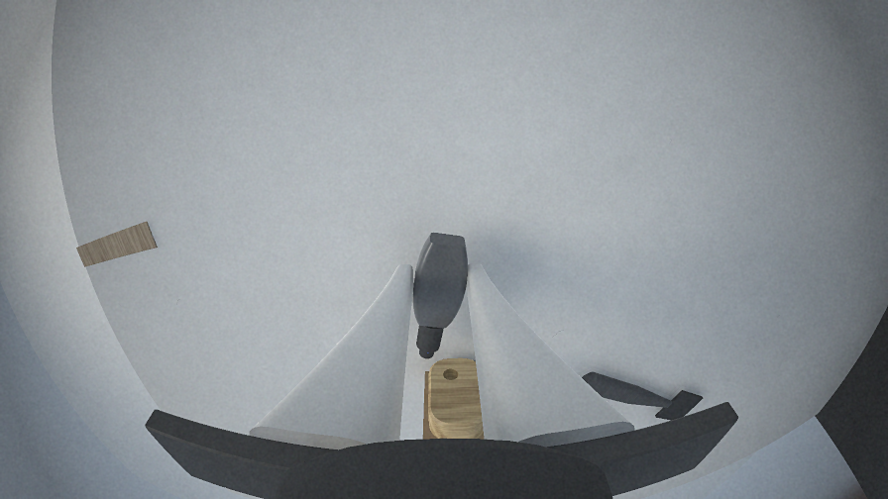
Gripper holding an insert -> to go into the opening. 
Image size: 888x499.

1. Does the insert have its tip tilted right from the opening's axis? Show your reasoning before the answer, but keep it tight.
Tip at (426, 353)
50 mm back along its center line: (443, 261)
If it were straight, that would be at (422, 255)
The difference has a component of 21.6 px right
At about 2.73 px/mm, that's 21.6 / 2.73 = 7.9 mm
Its tail end leans asin(7.9 / 50) = 9° that way, so its tip points left
Final answer: no
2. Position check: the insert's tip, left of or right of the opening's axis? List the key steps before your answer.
Tip at (426, 353), opening at (450, 374)
Gap along the axis ≈ 12.9 mm
Pushed straight in, it lands at (427, 372)
Its miss has a component of 23.3 px left
Scale that way ≈ 2.11 px/mm
Offset = 23.3 / 2.11 = 11.0 mm
Final answer: left
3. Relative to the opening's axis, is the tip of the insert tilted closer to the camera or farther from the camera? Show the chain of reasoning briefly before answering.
If it were straight, the insert would be seen about 46° from end-on
It's seen about 42° from end-on
Its tail end leans 46 - 42 = 4° closer to the camera, so its tip points farther from the camera
Final answer: farther
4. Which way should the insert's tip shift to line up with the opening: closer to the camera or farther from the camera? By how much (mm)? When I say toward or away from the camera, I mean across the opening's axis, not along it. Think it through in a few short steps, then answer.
Tip at (426, 353), opening at (450, 374)
Gap along the axis ≈ 12.9 mm
Pushed straight in, it lands at (427, 372)
Its miss has a component of 2.3 px farther from the camera
Scale that way ≈ 1.52 px/mm
Offset = 2.3 / 1.52 = 1.5 mm
Final answer: 1.5 mm closer
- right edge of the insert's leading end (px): (433, 354)
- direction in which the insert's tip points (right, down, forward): [-0.16, 0.85, 0.50]
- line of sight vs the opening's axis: 42°
